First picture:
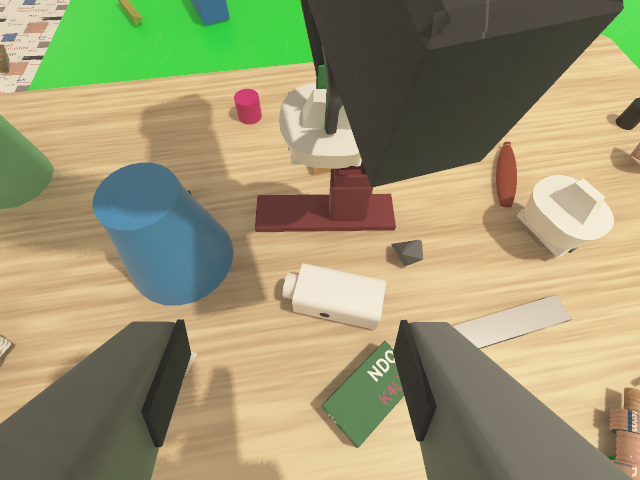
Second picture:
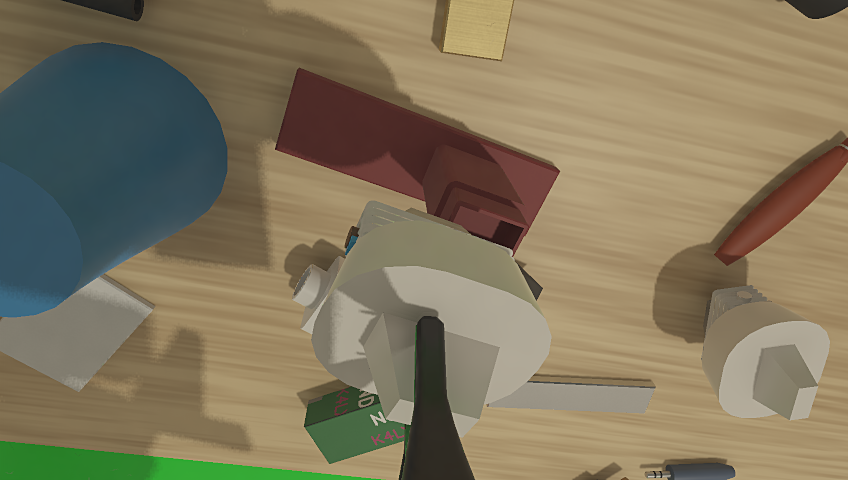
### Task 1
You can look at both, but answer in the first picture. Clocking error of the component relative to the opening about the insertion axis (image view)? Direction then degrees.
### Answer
CW 2 deg

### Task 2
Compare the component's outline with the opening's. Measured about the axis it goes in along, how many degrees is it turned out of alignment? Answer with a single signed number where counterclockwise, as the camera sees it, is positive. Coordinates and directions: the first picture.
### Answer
-2 degrees

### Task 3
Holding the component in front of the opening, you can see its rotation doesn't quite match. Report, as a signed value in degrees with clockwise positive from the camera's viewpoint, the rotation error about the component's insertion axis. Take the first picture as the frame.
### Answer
+2 degrees

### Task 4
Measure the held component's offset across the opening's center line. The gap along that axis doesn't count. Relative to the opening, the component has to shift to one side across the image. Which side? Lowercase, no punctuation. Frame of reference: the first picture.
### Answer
right

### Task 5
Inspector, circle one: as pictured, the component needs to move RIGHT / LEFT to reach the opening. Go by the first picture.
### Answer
Right

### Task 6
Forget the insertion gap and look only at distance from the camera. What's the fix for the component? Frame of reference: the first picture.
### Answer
Move it away from the camera.

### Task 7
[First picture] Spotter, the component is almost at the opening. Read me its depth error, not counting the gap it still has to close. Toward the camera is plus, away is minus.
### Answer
+2.3 mm

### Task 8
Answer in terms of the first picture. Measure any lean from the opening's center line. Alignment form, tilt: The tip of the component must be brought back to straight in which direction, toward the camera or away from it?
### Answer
The tip must be brought back 12° toward the camera.

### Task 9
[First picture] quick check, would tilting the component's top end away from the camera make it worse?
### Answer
no

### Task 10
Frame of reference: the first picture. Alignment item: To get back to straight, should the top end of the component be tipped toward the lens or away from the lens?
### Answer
The top end should be tipped 12° away from the lens.

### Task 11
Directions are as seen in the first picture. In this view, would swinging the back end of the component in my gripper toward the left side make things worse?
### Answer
No

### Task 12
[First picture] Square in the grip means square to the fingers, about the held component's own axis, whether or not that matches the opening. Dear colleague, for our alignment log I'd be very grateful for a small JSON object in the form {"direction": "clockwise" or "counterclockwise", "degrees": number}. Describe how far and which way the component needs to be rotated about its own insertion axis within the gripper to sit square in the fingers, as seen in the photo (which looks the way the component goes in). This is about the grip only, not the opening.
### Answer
{"direction": "counterclockwise", "degrees": 16}
